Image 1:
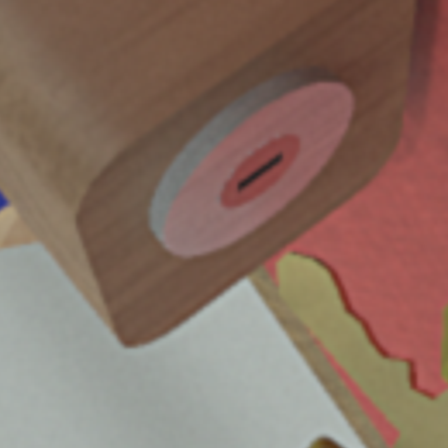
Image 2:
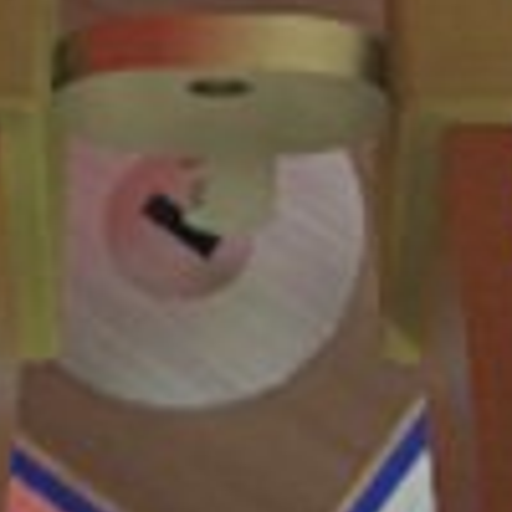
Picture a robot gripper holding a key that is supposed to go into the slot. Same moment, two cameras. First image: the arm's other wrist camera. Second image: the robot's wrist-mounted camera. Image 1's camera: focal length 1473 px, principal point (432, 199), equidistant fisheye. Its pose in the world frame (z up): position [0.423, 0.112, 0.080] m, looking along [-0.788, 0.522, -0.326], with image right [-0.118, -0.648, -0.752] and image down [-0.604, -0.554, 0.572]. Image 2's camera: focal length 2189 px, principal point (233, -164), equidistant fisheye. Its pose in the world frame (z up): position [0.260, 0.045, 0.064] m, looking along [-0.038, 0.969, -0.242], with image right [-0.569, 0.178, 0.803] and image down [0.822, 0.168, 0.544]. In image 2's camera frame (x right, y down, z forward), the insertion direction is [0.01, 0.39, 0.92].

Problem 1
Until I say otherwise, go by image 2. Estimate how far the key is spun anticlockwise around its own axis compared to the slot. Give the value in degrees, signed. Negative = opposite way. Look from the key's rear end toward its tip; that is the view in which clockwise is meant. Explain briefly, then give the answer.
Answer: Across its tip, its midline runs from (217, 220) to (243, 220)
Matched to the slot, that would run from (219, 212) to (241, 227)
So it's rolled about 36° anticlockwise
Final answer: 36

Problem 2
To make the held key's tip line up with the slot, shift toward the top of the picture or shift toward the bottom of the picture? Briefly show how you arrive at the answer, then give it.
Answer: Tip at (230, 220), slot at (181, 225)
Gap along the axis ≈ 11.0 mm
Pushed straight in, it lands at (232, 249)
Its miss has a component of 24.5 px toward the bottom of the picture
Scale that way ≈ 11.73 px/mm
Offset = 24.5 / 11.73 = 2.1 mm
Final answer: up

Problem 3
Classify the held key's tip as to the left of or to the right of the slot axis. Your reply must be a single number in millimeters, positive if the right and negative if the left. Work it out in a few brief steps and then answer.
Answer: Tip at (230, 220), slot at (181, 225)
Gap along the axis ≈ 11.0 mm
Pushed straight in, it lands at (232, 249)
Its miss has a component of 51.3 px to the right
Scale that way ≈ 12.07 px/mm
Offset = 51.3 / 12.07 = 4.3 mm
Final answer: 4.3
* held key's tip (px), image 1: (286, 258)
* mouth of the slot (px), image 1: (260, 171)
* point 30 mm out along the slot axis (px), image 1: (416, 346)
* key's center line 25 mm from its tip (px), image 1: (419, 408)
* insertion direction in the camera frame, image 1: [-0.66, -0.70, 0.28]
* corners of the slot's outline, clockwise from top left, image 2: (155, 188), (224, 238), (206, 261), (137, 211)
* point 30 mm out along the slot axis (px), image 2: (165, 130)
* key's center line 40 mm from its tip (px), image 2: (220, 73)
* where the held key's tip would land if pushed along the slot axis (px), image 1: (231, 195)
